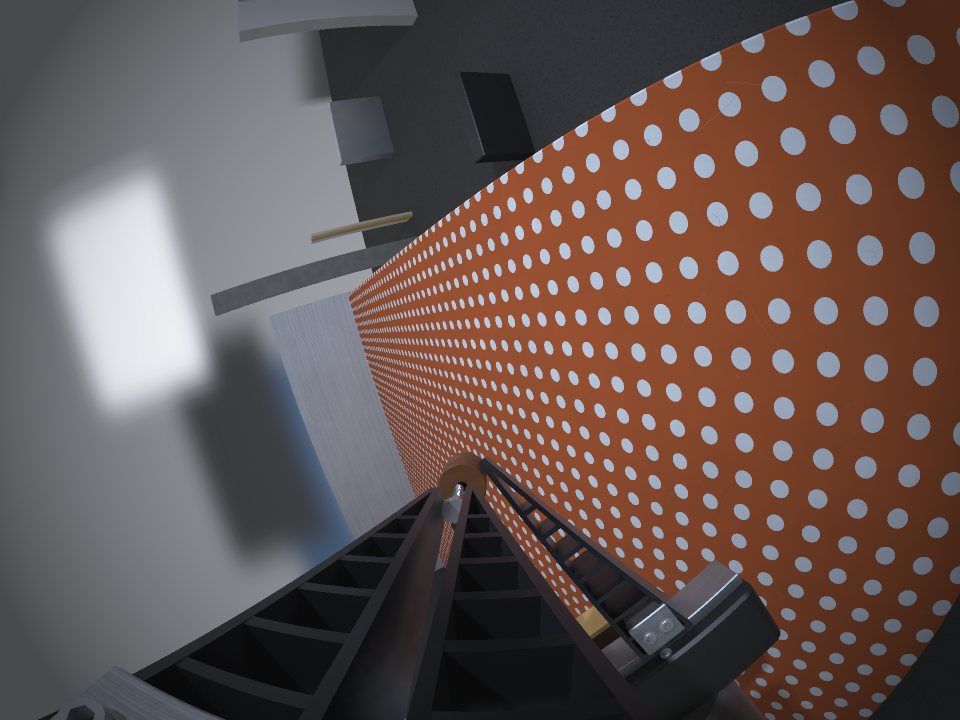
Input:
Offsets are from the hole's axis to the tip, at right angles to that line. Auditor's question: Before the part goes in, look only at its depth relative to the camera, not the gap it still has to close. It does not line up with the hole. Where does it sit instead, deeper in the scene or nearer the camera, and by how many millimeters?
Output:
Nearer the camera, 1.9 mm

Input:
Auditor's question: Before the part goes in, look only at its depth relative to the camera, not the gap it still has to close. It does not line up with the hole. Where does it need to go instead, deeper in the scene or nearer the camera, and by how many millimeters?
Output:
Deeper in the scene, 1.9 mm

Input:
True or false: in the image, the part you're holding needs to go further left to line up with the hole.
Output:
False

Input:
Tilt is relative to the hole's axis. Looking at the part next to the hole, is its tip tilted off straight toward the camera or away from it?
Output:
Its tip is tilted off toward the camera.

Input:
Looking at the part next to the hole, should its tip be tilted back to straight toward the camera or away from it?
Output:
Its tip should be tilted back away from the camera.
